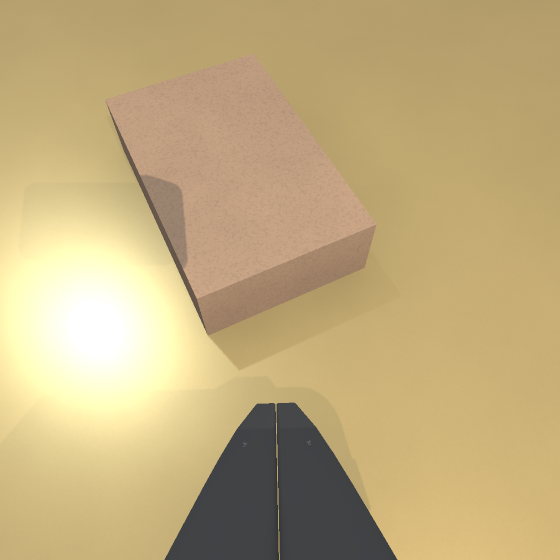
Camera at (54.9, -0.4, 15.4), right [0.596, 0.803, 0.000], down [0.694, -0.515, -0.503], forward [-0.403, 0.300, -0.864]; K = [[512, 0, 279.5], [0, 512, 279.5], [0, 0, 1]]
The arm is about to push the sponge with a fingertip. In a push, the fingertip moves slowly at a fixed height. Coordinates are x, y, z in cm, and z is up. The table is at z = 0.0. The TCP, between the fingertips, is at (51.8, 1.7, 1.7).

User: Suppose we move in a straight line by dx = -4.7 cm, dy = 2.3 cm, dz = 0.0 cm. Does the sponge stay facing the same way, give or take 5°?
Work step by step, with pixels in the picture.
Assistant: The push goes from (276, 415) to (247, 252).
In the picture, it goes mostly up.
The center of mass is at (232, 182). Projected to the push's height, it's at (231, 173).
The push's line passes through the center of mass.
Pushing up, through the center of mass, slides it with almost no turn.
Answer: Yes

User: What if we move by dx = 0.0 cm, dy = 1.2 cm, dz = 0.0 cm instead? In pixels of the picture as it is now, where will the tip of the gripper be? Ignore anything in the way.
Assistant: (312, 388)

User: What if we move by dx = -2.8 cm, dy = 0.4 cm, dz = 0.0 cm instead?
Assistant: (230, 329)
